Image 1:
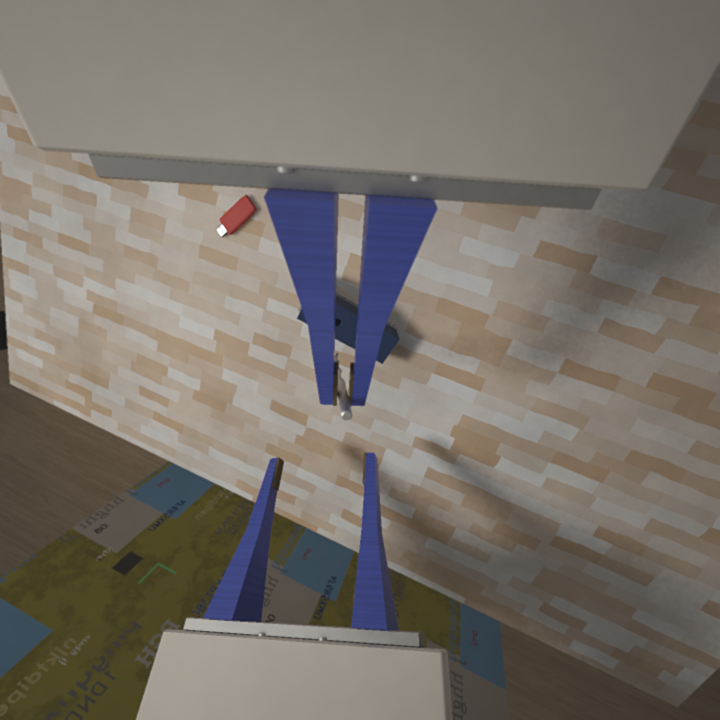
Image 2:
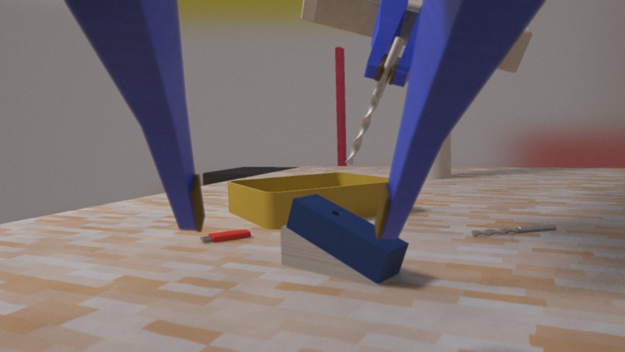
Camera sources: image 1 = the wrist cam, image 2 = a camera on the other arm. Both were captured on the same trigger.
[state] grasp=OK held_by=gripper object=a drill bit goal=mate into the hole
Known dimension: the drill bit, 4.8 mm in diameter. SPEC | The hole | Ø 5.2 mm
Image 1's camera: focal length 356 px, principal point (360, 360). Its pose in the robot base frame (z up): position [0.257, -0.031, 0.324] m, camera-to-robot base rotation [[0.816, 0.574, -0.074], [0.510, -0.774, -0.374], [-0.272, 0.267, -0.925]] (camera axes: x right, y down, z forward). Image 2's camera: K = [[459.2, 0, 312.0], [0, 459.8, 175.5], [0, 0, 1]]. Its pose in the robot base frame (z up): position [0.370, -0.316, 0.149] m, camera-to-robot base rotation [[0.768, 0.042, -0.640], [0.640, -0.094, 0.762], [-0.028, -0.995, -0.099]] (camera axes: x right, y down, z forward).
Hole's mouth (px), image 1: (337, 322)
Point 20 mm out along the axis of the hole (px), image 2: (345, 180)
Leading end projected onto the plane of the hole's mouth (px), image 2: (333, 218)

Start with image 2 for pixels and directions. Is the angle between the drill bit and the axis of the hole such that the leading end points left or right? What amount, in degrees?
7 degrees left

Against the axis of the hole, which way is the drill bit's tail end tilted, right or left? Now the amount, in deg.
7 degrees right
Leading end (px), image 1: (335, 355)
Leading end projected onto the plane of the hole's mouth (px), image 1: (337, 334)

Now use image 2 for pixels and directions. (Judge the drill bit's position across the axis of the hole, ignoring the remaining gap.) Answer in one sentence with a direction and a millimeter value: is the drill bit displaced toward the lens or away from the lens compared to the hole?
It is displaced 8.5 mm toward the lens.

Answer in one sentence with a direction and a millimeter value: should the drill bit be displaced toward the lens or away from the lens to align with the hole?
It should be displaced 8.5 mm away from the lens.
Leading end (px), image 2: (348, 163)
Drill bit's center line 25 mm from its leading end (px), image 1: (338, 373)
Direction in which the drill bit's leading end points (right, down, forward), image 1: [-0.14, -0.39, 0.91]
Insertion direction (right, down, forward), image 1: [-0.02, -0.44, 0.90]
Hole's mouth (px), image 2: (336, 213)
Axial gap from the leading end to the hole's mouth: 32.6 mm

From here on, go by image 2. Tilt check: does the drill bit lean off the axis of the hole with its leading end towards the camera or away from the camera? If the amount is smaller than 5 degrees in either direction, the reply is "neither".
neither

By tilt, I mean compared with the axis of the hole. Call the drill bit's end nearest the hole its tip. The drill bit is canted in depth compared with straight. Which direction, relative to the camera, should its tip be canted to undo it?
Away from the camera

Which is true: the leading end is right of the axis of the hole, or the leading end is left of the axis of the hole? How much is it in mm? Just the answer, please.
0.6 mm left

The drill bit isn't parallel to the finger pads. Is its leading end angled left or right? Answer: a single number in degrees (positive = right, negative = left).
-7
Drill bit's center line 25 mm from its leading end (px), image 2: (366, 119)
